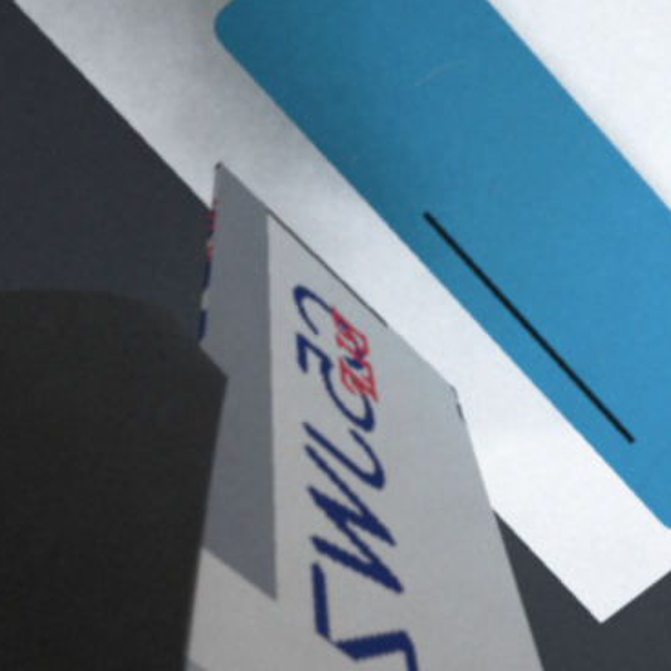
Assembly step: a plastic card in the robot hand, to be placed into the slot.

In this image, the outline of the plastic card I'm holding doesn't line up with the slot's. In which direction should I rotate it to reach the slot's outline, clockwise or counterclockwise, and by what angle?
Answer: Counterclockwise, 1.5°.

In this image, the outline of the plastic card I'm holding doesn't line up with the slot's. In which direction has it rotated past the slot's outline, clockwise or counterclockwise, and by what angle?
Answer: Clockwise, 1.5°.

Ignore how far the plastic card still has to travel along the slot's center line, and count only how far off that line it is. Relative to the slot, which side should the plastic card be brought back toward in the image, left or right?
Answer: Right

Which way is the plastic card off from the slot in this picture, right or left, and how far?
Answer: Left, 28 mm

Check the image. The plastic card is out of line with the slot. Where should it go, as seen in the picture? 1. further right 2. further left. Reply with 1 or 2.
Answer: 1

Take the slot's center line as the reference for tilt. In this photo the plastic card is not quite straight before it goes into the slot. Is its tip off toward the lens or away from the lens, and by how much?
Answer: Toward the lens, 13.5°

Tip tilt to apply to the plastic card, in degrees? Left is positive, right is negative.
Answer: -5.8°

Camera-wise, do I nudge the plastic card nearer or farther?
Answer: farther

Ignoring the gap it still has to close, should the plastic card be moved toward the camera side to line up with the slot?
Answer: No

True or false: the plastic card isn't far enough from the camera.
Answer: True
